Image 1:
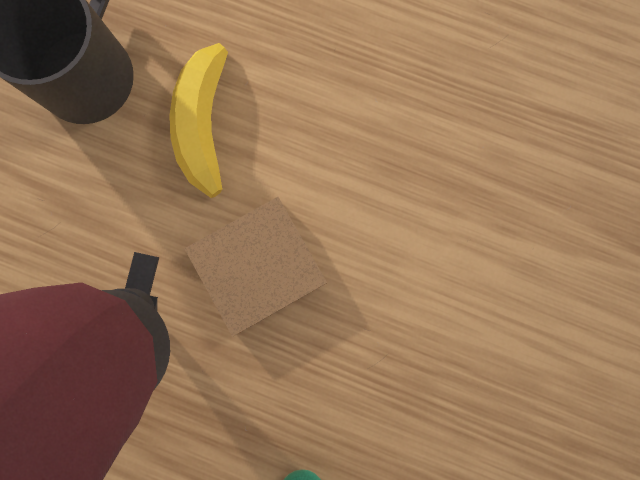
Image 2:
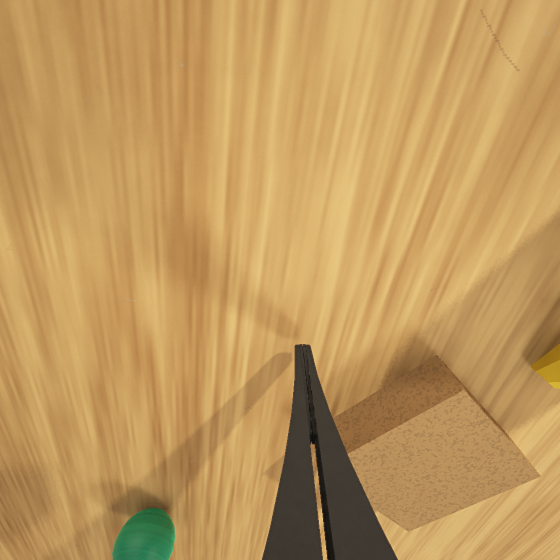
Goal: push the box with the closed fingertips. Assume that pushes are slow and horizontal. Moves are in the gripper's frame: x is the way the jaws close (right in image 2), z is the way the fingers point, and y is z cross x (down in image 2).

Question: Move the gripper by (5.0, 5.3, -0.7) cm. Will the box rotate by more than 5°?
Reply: No.
